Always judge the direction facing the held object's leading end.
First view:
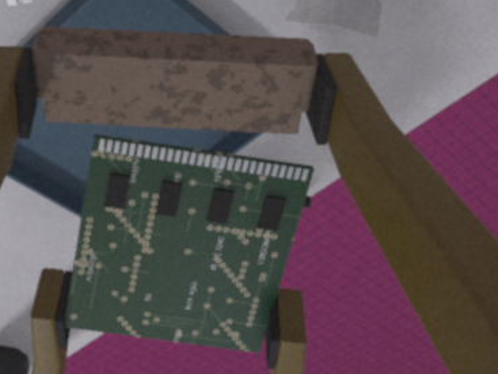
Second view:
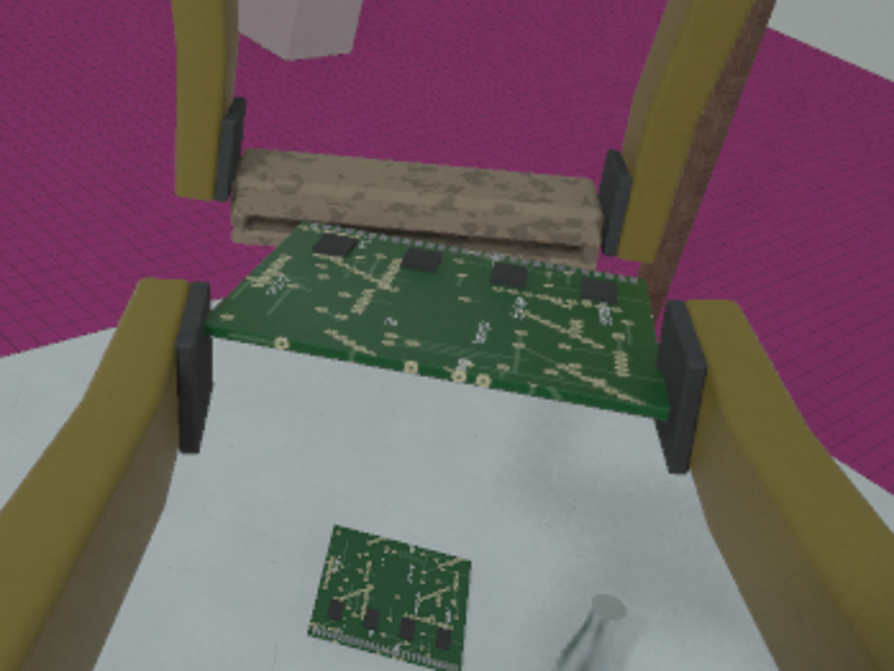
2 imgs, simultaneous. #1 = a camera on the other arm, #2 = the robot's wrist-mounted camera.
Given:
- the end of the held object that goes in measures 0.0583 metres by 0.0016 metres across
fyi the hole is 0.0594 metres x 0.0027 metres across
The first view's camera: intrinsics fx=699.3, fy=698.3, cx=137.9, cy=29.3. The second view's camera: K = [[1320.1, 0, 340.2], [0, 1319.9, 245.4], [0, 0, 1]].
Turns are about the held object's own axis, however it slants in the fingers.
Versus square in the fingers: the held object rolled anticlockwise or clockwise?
Anticlockwise
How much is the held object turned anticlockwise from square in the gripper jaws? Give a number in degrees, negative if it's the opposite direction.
6
